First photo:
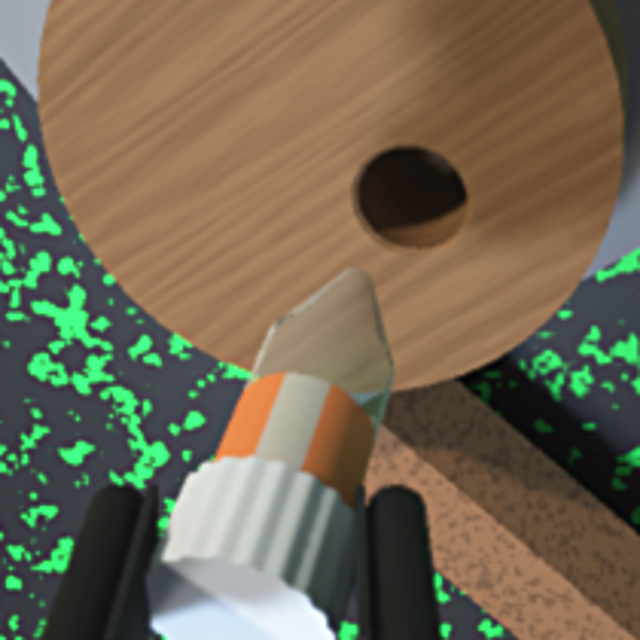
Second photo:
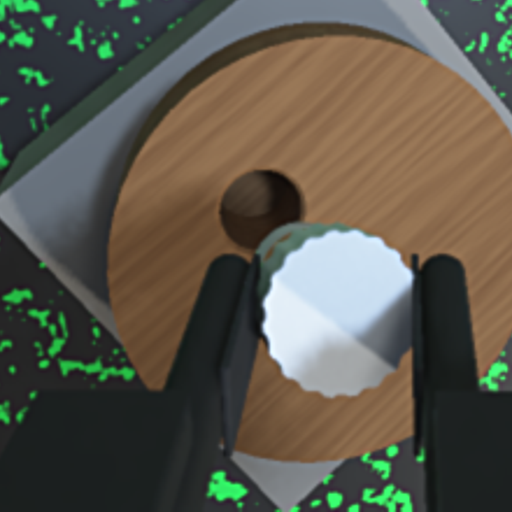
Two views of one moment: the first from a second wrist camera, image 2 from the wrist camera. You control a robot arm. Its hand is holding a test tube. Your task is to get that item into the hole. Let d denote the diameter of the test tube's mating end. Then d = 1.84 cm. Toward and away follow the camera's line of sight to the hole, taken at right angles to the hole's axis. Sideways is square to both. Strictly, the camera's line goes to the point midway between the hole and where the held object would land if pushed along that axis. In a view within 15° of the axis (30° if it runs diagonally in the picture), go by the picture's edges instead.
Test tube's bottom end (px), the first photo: (357, 279)
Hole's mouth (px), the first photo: (411, 201)
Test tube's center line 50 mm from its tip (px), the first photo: (255, 567)
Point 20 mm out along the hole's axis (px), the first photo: (387, 255)
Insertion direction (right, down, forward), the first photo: [0.24, -0.34, 0.91]
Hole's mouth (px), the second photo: (261, 211)
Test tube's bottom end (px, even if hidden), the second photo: (287, 262)
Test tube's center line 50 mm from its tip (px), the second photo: (333, 304)
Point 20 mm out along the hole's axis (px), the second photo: (270, 241)
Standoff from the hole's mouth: 30.2 mm
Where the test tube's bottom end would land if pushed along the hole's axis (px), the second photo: (272, 213)
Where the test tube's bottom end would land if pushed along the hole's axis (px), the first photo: (396, 195)
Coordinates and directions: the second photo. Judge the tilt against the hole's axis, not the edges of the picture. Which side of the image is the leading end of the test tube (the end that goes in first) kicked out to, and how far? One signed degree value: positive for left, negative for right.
5°
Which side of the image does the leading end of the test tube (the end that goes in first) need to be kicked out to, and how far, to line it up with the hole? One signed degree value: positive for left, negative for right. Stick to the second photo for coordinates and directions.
-5°
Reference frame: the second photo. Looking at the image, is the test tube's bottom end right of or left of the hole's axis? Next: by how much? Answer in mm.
Right, 2.2 mm
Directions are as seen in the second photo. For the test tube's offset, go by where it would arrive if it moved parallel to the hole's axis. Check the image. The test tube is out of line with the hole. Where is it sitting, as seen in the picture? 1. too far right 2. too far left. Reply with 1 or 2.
1
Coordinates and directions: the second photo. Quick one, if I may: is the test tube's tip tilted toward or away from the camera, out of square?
Away
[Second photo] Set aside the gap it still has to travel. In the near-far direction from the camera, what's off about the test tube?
It's too far from the camera.
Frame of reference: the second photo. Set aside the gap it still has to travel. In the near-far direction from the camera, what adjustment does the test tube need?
Move it nearer the camera.
